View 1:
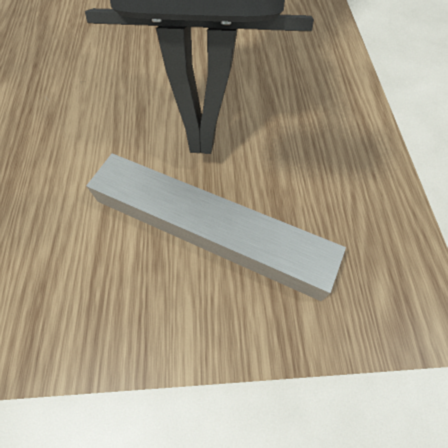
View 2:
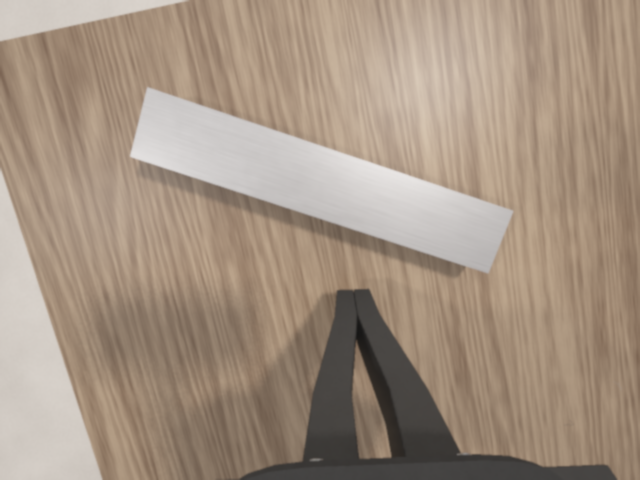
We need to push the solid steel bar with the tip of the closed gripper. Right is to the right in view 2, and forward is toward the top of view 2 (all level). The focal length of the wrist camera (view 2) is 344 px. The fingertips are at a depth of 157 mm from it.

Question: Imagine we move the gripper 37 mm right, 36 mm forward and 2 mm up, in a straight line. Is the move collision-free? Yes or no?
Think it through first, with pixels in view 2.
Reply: Path of the gripper's tip: (352, 303) to (439, 225)
Height above the table: 16 mm to 17 mm
After 27 mm, a finger hits the solid steel bar at (414, 249).
Answer: No
